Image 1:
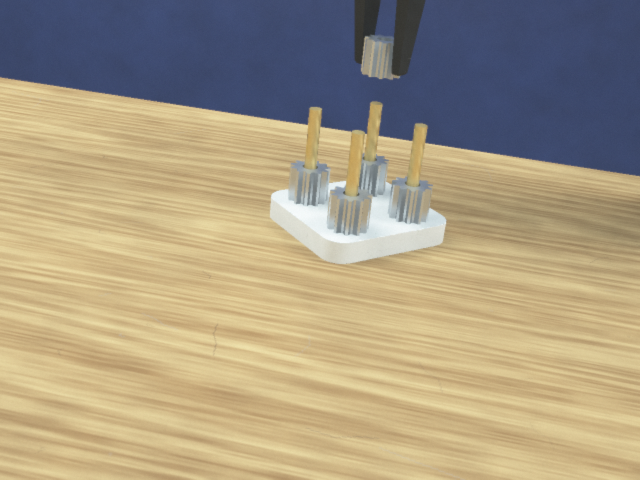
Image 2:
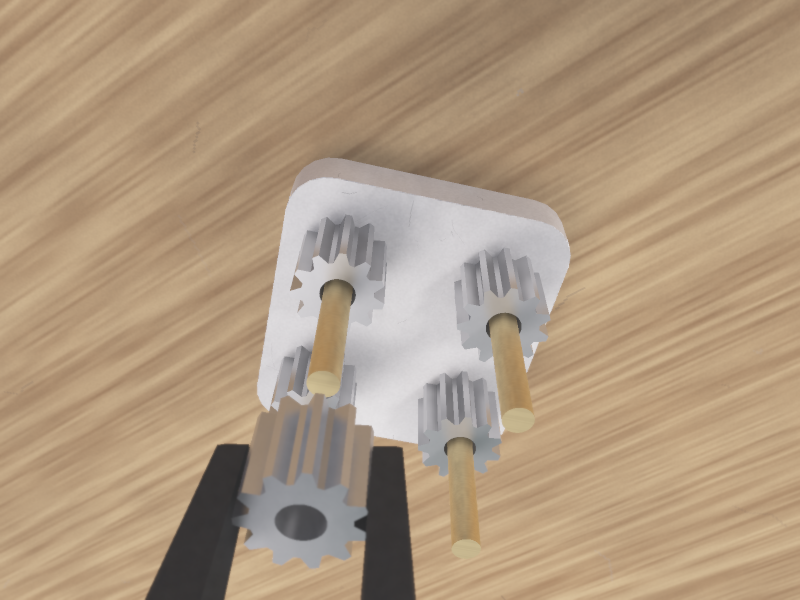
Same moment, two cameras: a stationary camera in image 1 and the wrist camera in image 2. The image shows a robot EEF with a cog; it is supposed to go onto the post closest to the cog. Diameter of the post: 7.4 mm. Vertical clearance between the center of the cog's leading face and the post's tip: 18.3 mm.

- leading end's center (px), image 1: (380, 74)
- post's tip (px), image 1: (376, 103)
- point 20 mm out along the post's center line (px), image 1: (380, 71)
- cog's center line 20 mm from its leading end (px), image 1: (385, 41)
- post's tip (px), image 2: (323, 384)
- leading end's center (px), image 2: (314, 440)
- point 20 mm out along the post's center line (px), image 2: (313, 448)
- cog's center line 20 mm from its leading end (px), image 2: (301, 517)
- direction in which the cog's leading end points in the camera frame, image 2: [0.02, -0.54, 0.84]
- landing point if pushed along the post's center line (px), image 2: (323, 382)
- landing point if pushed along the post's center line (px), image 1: (377, 103)
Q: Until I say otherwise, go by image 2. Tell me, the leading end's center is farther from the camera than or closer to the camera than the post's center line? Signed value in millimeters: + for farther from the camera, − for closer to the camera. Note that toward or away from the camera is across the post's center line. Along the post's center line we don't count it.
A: 0
